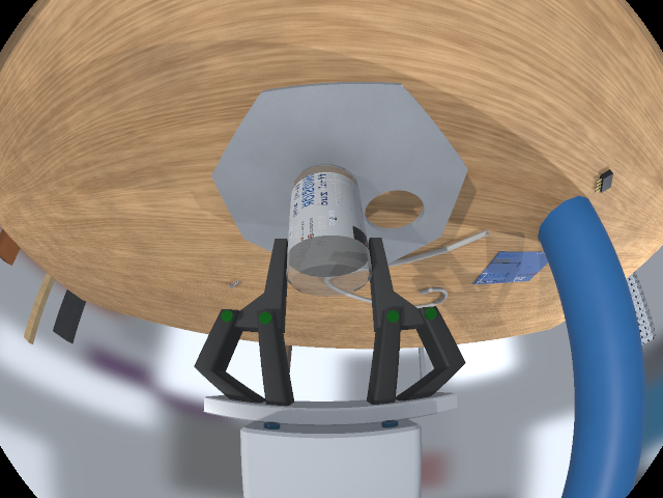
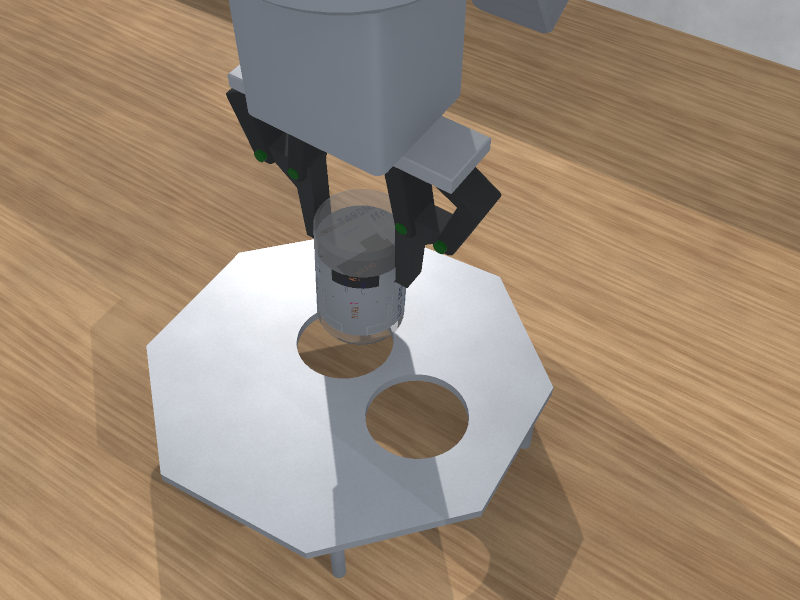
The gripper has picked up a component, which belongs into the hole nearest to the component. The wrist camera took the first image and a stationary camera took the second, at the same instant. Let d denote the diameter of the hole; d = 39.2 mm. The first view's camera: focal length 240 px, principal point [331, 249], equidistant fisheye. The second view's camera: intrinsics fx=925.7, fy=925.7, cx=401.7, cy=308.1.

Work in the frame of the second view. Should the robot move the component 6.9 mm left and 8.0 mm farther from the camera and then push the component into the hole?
Not yet. That move goes the wrong way. Swing the component's back end 6 degrees farther from the camera, pivoting on its leading end. Move the component 6.9 mm left and 8.0 mm closer to the camera. Then slide it straight in.
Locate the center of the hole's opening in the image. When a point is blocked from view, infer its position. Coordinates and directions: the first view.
[325, 192]
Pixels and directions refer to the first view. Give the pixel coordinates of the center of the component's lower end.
[325, 187]
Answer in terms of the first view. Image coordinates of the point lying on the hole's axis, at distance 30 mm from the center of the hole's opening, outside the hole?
[322, 232]
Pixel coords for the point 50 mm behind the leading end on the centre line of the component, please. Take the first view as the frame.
[329, 272]
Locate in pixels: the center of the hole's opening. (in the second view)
[345, 340]
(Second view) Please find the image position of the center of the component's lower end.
[360, 312]
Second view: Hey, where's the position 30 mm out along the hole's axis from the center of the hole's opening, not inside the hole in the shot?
[341, 288]
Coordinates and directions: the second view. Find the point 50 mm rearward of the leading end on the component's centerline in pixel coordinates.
[362, 229]
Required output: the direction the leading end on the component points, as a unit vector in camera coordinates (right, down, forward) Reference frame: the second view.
[-0.05, 0.60, 0.80]
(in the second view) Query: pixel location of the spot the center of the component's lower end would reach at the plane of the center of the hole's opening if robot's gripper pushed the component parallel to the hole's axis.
[361, 324]
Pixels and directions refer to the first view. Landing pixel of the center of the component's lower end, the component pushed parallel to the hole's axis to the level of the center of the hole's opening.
[325, 178]
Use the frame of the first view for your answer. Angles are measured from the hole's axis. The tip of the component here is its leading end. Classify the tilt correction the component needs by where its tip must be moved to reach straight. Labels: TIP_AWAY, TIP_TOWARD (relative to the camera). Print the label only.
TIP_AWAY
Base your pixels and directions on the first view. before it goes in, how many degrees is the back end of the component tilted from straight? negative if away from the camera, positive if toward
-3°
